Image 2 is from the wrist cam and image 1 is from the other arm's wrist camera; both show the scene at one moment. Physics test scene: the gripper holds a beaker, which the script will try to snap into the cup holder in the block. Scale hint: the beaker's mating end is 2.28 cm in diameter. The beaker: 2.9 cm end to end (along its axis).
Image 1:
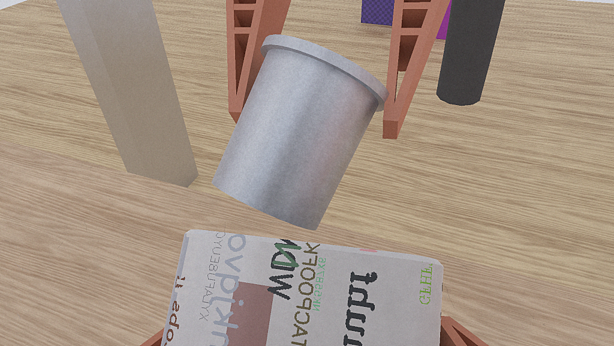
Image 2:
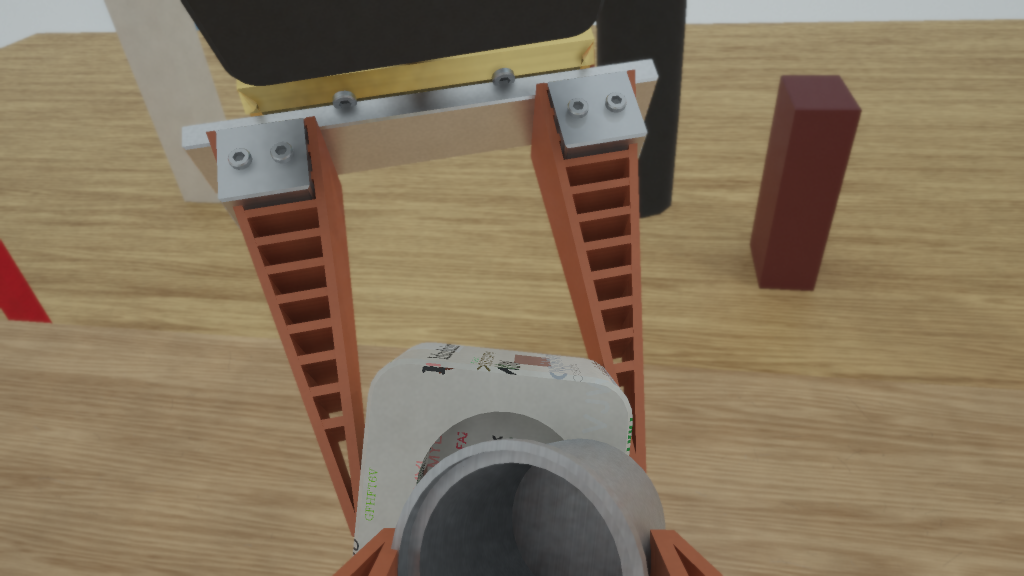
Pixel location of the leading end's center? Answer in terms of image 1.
(264, 205)
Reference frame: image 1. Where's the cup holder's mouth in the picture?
(318, 251)
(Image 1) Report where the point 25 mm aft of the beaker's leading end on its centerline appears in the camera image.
(317, 91)
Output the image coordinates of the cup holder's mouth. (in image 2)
(500, 496)
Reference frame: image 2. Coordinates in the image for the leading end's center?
(583, 521)
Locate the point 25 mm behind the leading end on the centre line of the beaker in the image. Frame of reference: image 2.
(523, 568)
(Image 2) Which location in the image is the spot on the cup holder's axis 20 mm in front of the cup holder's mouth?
(493, 552)
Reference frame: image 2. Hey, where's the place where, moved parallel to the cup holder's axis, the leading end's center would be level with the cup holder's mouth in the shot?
(579, 501)
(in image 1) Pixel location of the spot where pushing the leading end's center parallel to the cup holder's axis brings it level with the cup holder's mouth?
(258, 244)
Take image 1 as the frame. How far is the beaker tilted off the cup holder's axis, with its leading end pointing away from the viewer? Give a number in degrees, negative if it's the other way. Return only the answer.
14
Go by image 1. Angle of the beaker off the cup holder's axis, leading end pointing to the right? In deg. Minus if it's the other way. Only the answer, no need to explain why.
-16
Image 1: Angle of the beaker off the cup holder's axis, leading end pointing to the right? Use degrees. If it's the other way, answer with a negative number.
-16
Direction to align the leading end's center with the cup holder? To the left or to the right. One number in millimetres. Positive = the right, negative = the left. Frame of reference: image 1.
11.5
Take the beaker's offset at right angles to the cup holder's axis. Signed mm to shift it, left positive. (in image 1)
-11.5 mm
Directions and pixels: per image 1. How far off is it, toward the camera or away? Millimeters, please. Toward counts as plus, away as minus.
-3.7 mm
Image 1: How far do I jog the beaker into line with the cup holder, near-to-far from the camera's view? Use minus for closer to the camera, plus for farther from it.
-3.7 mm
